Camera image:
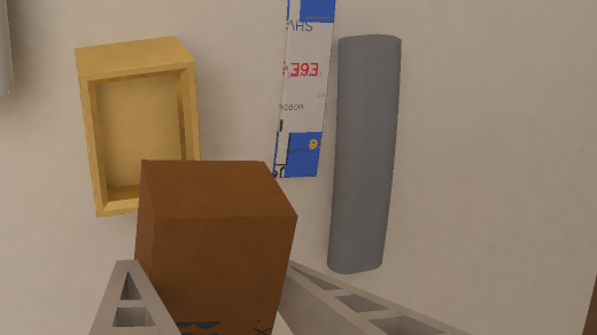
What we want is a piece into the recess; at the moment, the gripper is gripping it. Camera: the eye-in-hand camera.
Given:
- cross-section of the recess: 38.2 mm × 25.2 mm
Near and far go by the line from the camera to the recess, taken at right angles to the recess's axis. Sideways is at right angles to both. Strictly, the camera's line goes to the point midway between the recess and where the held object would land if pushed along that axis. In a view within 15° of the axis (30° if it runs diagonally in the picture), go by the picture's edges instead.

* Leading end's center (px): (193, 244)
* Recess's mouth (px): (144, 142)
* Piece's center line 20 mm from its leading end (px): (212, 306)
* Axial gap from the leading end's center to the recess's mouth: 69.3 mm
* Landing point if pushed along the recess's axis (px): (144, 120)
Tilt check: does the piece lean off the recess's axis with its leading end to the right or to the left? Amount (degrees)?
Right, 2°
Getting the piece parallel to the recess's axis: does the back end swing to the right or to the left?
Right
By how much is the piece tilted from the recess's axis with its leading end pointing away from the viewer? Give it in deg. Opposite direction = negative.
0
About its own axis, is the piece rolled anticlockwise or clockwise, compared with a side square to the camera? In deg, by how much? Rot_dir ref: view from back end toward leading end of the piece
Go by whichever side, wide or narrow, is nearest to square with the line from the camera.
Clockwise, 21°
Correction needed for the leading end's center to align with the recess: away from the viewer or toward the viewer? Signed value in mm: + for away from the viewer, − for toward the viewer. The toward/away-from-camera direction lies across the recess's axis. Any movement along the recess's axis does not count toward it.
+6.4
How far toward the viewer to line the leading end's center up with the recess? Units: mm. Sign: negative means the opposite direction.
-6.4
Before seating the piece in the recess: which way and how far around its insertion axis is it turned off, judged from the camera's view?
clockwise 8°
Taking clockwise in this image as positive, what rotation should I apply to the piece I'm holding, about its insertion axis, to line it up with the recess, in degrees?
-8°
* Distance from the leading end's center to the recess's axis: 6.8 mm
